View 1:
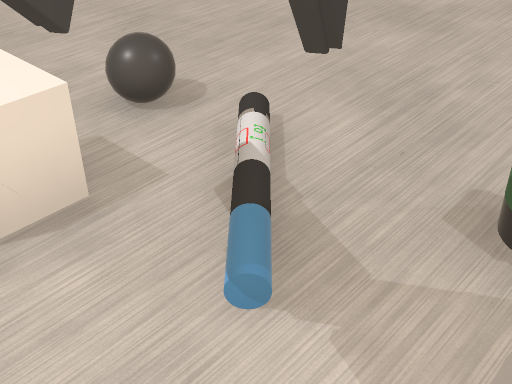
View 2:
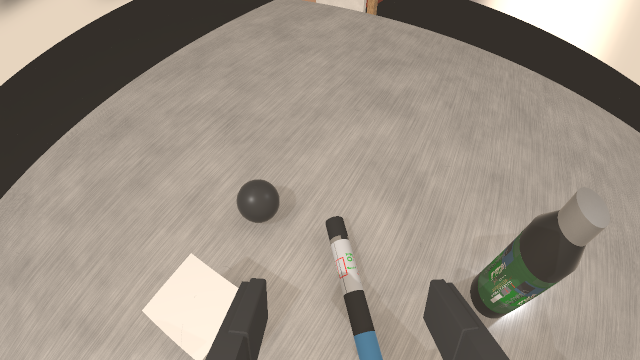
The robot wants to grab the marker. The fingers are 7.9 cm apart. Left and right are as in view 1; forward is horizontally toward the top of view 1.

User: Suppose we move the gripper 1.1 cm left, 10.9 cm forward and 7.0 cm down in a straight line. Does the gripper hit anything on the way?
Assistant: Yes.
